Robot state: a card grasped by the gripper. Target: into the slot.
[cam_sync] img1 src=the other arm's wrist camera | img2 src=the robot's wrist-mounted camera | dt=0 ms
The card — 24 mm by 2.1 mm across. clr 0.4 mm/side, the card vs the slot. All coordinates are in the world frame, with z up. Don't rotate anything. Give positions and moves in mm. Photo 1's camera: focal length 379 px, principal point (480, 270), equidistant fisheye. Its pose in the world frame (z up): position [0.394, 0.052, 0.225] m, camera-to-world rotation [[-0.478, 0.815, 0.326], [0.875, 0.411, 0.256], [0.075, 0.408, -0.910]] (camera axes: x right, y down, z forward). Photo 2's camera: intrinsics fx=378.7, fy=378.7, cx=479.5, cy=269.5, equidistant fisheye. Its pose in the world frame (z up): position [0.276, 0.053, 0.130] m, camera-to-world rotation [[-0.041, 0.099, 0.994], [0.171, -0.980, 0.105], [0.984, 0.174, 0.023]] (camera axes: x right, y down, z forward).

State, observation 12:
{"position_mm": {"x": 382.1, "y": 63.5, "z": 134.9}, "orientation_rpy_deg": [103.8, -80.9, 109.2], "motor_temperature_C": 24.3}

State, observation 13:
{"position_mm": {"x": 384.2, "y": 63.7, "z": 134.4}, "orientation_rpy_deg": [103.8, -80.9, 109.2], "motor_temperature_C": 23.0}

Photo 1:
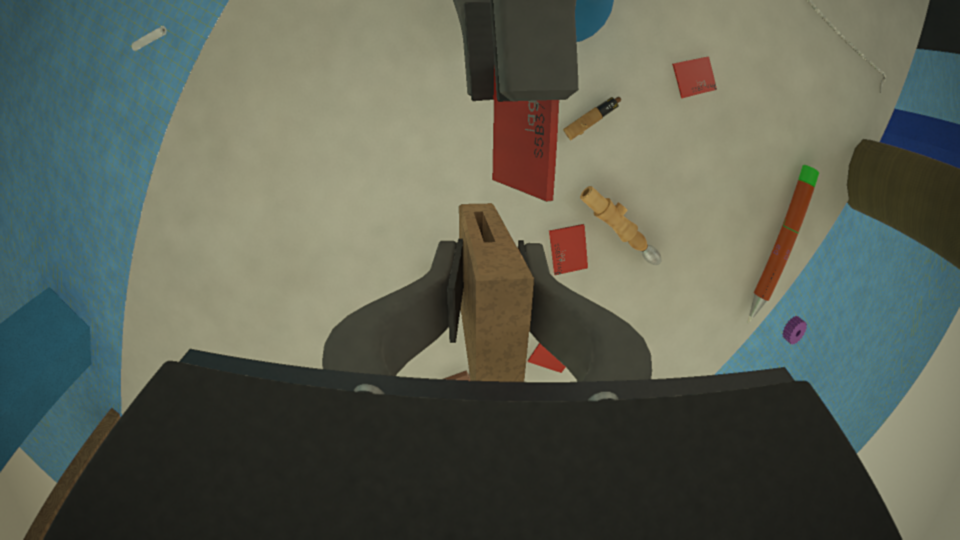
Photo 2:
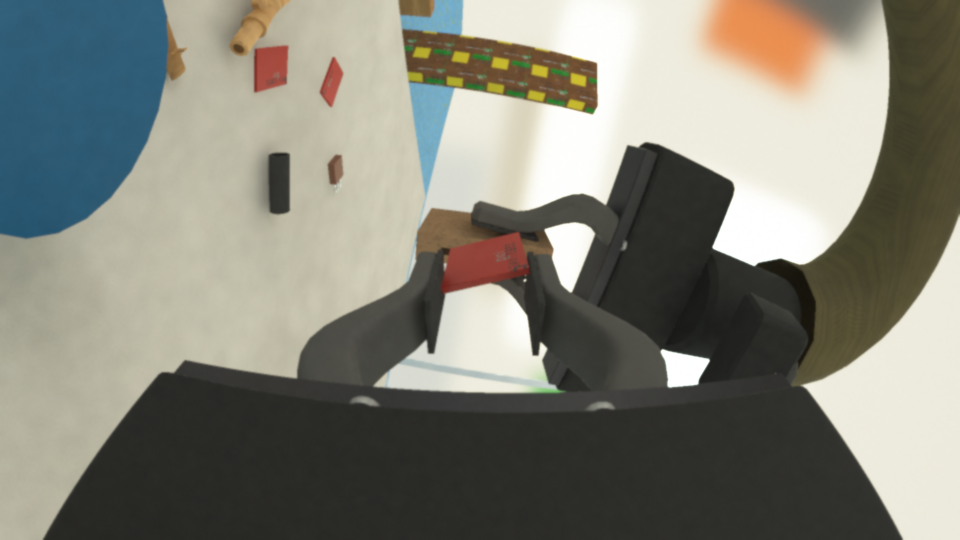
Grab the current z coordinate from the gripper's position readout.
134.4 mm
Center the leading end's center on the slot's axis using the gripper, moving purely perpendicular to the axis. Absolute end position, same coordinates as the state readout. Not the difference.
{"x": 388.4, "y": 55.9, "z": 131.6}
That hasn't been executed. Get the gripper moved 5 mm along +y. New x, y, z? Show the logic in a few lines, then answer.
Now at {"x": 384.2, "y": 63.7, "z": 134.4}
Move by {"x": 0.0, "y": 5.0, "z": 0.0}
x: 384.2 + 0.0 = 384.2
y: 63.7 + 5.0 = 68.7
z: 134.4 + 0.0 = 134.4
So: {"x": 384.2, "y": 68.7, "z": 134.4}
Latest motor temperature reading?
23.0 C
